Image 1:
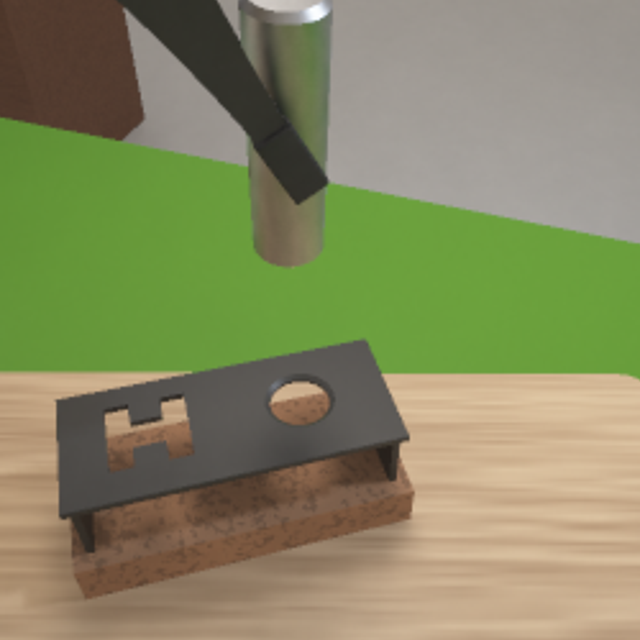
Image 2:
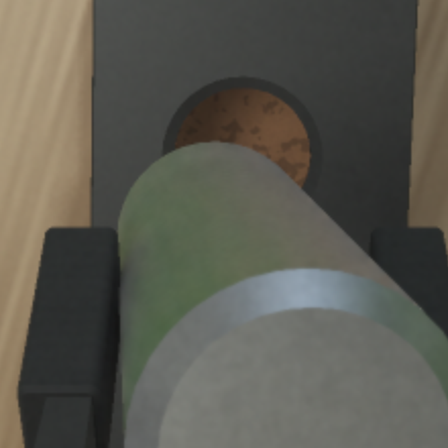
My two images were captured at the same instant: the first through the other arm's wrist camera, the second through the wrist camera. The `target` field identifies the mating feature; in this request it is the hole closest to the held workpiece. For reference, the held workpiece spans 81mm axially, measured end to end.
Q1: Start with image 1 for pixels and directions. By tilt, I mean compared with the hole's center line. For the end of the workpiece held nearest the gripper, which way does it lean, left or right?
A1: right
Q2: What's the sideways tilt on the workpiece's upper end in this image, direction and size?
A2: Right, 2°
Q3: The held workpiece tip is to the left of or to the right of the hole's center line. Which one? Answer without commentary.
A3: left
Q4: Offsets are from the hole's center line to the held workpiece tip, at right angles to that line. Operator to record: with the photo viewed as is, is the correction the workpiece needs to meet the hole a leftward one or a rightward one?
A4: Rightward
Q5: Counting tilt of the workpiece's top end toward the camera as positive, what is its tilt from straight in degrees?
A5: 5°
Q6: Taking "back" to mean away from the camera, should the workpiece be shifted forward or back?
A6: forward
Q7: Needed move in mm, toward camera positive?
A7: 3.2 mm
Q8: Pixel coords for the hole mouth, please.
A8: (299, 399)
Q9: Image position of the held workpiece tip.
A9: (288, 247)
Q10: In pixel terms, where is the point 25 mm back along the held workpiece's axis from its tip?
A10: (287, 183)
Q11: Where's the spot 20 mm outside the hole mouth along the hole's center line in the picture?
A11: (298, 363)
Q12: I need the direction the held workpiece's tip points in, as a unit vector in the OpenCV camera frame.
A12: [-0.04, 0.63, 0.78]
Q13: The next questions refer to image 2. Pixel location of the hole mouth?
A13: (242, 157)
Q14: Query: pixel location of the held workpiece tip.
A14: (212, 234)
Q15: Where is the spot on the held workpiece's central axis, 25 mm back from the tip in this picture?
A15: (230, 276)
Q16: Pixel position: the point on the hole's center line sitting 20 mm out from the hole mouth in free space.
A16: (242, 172)
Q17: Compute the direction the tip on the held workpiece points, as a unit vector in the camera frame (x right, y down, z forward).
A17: [-0.10, -0.15, 0.98]
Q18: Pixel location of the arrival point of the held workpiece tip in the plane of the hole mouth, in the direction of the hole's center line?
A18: (222, 161)
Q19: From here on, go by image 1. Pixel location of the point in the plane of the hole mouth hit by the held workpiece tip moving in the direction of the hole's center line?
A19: (295, 393)
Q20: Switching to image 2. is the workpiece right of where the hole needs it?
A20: no
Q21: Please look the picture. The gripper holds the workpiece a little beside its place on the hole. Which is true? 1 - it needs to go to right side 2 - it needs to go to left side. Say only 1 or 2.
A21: 1
